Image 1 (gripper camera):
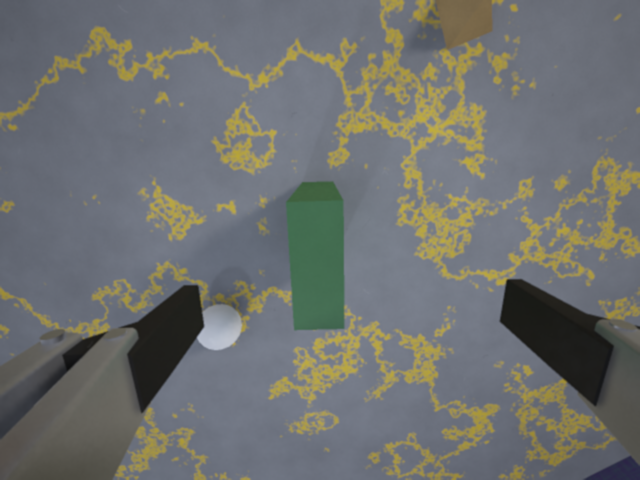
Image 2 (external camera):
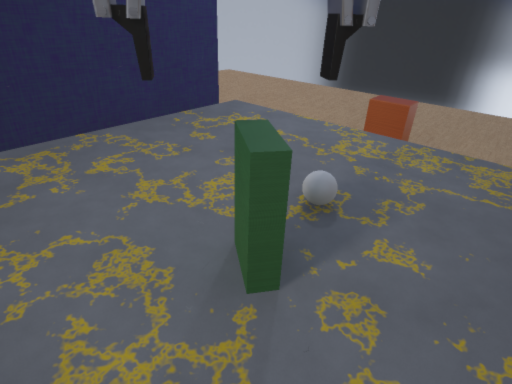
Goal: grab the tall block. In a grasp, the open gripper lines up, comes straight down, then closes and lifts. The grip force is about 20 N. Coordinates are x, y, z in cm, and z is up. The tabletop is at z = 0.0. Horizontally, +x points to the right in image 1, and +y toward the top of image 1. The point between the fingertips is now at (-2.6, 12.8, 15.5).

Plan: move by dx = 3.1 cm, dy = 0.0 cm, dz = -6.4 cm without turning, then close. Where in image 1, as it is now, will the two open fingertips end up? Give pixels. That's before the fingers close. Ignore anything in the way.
(299, 251) and (488, 247)

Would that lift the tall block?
No
